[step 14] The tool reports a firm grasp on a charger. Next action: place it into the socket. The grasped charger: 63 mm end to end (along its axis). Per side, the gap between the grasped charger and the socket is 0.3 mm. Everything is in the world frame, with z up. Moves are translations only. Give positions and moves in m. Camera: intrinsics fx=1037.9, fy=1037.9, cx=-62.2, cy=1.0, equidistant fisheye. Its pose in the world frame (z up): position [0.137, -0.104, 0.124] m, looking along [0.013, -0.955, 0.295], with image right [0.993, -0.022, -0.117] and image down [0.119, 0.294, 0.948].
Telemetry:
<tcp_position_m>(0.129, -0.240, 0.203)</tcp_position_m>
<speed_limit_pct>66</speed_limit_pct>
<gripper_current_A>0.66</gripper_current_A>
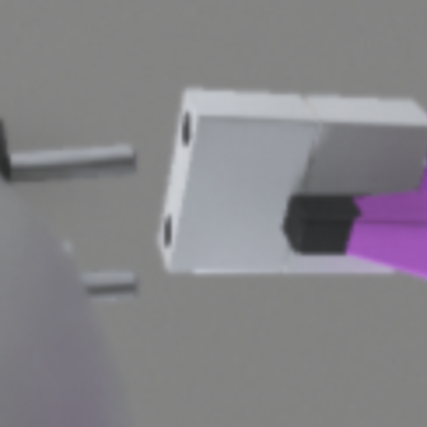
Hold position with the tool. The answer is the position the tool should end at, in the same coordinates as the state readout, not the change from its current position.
(0.129, -0.240, 0.203)
